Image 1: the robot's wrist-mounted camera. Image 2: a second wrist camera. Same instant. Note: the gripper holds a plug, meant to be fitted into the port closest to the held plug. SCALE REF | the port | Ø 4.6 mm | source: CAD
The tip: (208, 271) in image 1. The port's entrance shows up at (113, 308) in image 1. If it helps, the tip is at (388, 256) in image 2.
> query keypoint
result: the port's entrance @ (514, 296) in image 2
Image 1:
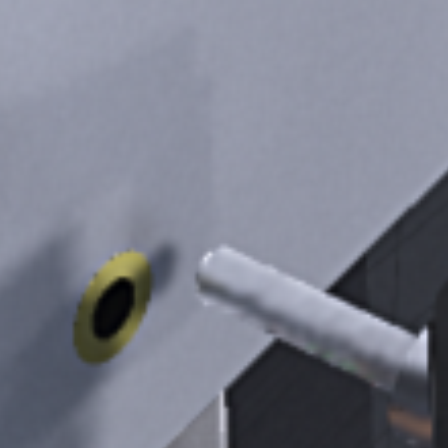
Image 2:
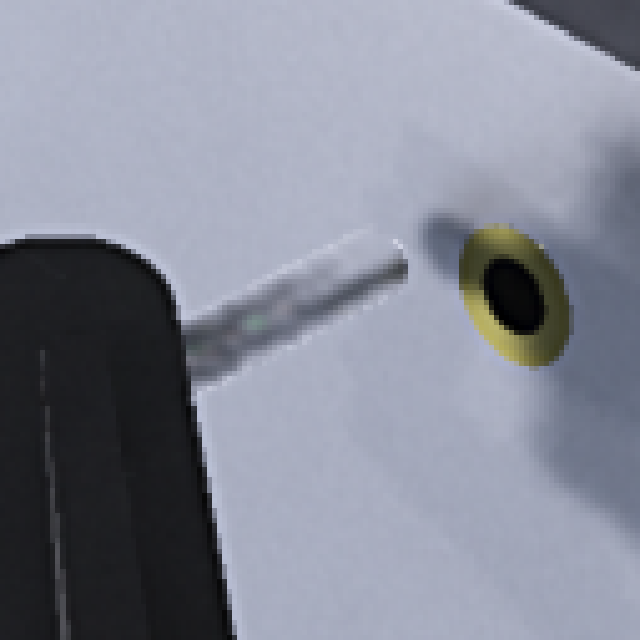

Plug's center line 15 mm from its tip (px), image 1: (389, 357)
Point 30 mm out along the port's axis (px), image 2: (87, 524)
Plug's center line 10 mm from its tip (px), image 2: (253, 325)
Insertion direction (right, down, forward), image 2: [0.81, -0.41, 0.42]
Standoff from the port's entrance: 2.9 mm
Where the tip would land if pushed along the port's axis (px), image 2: (426, 237)
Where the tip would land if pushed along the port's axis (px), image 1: (174, 255)

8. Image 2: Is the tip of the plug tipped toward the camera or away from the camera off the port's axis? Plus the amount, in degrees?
0 deg

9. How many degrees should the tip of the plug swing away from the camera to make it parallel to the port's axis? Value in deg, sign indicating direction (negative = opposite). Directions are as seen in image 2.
0

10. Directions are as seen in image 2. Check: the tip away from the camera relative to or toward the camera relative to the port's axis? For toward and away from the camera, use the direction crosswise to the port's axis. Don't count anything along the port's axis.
Away

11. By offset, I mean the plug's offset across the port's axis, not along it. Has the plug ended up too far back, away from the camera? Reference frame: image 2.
Yes

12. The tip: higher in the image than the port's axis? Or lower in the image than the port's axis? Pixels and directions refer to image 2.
Higher

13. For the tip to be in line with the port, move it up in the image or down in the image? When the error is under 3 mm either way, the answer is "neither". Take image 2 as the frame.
Down

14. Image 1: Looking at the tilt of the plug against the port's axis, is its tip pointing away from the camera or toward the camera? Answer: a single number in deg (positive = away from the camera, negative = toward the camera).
0

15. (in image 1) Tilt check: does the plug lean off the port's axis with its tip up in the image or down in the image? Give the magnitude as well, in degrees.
0 deg
